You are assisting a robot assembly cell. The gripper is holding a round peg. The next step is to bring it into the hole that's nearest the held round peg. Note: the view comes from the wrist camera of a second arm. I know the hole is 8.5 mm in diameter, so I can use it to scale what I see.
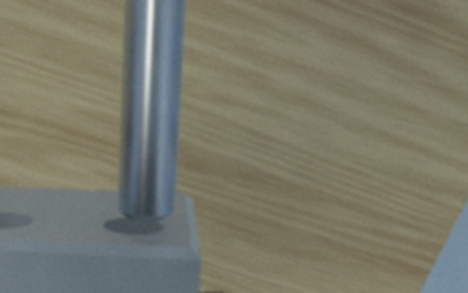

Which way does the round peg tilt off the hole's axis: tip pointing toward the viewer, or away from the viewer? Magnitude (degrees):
toward, 2 deg

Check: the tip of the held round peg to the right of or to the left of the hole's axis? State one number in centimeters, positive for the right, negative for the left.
0.16

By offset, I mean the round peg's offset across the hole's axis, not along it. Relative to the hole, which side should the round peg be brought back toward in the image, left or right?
Left

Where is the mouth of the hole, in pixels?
[133, 225]

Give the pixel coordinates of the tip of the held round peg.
[145, 216]

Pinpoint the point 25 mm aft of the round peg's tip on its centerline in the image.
[153, 32]

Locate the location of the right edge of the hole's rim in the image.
[164, 227]

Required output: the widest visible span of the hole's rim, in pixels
61 px

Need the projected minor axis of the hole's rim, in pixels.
17 px

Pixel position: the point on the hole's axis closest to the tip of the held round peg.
[134, 210]

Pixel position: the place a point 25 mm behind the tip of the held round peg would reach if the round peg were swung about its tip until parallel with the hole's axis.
[153, 32]

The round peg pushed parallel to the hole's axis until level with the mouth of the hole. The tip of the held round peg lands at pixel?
[144, 232]
